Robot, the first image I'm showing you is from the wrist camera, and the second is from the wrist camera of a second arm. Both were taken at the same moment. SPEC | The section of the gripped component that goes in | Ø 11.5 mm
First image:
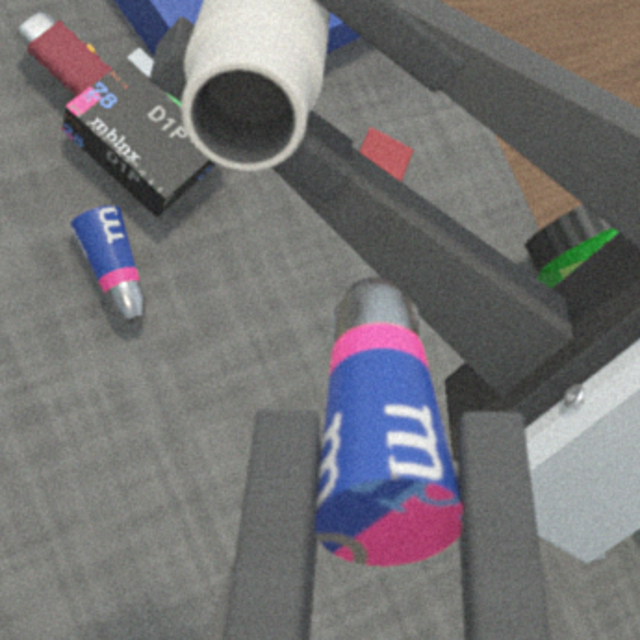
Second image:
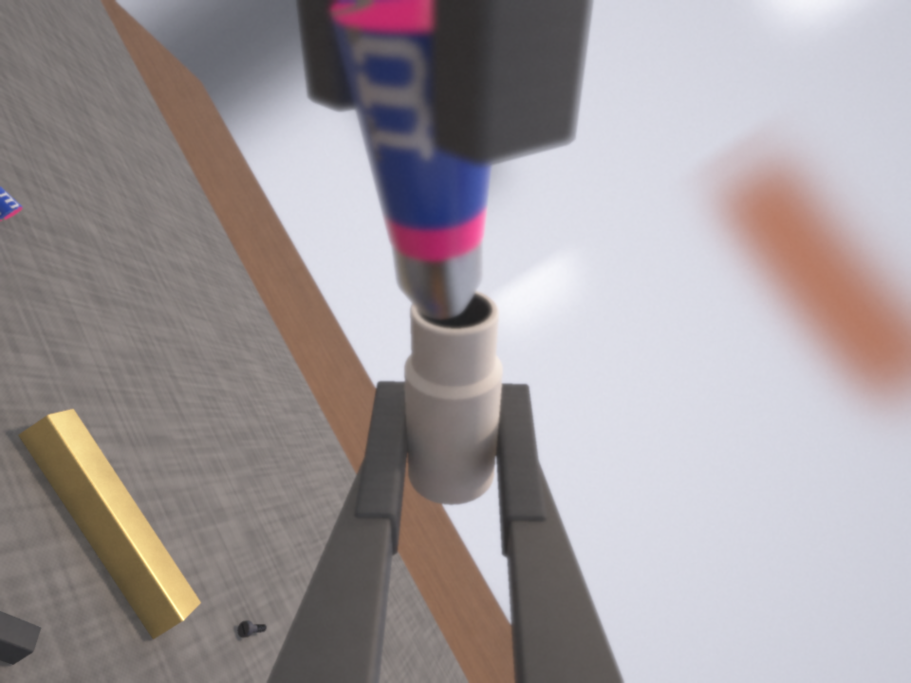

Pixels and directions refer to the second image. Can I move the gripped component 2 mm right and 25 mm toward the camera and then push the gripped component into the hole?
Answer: No. That move goes the wrong way. Swing the gripped component's back end 3° right and 8° away from the camera, pivoting on its tip. Move the gripped component 2 mm right and 25 mm away from the camera. Then guide it straight in.
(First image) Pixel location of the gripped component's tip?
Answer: [373, 295]
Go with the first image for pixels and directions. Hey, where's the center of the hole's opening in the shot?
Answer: [243, 117]
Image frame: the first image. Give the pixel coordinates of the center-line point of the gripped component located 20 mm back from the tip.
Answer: [381, 409]
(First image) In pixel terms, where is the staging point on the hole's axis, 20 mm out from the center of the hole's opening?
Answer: [225, 195]
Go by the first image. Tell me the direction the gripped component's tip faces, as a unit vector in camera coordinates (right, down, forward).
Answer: [-0.07, -0.72, 0.69]
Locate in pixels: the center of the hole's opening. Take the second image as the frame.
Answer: [454, 308]
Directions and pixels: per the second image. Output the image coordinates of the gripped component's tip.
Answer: [441, 302]
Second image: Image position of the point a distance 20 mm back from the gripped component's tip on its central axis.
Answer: [431, 167]
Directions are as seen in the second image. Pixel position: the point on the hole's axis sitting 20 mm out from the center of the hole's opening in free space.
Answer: [456, 207]
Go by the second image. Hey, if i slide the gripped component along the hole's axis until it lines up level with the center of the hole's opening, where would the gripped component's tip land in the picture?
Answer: [440, 393]
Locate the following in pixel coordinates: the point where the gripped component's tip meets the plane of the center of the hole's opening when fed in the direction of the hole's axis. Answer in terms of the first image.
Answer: [375, 229]
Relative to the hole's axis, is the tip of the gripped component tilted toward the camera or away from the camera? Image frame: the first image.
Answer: Toward
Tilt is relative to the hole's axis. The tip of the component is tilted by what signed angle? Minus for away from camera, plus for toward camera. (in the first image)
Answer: +7°
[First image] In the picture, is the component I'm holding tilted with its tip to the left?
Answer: Yes
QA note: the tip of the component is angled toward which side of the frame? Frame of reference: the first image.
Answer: Left
